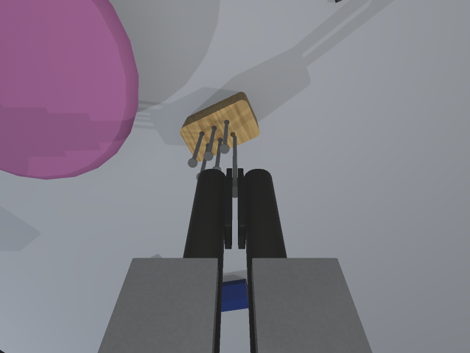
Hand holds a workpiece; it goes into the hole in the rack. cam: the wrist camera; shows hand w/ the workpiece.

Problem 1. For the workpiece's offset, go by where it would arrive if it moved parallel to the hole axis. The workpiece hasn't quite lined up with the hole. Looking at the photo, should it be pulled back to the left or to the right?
It should be pulled back to the left.
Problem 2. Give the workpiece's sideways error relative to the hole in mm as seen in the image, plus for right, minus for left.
+1 mm
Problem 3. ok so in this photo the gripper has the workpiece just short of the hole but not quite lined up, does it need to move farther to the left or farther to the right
farther to the left
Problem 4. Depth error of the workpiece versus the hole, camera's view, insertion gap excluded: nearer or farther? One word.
nearer
